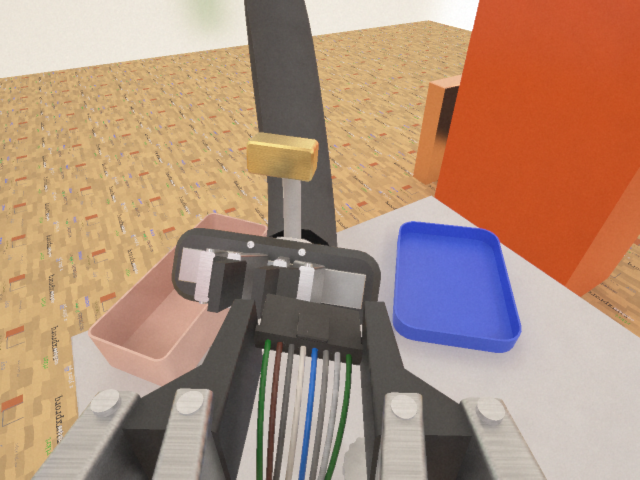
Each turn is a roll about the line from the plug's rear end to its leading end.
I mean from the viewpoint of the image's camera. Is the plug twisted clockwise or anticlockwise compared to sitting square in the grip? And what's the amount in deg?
14° clockwise
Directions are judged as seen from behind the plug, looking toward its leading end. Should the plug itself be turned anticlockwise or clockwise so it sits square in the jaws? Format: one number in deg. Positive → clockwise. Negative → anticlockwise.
-14
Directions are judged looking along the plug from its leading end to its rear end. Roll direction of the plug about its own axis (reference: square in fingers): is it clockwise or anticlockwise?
anticlockwise
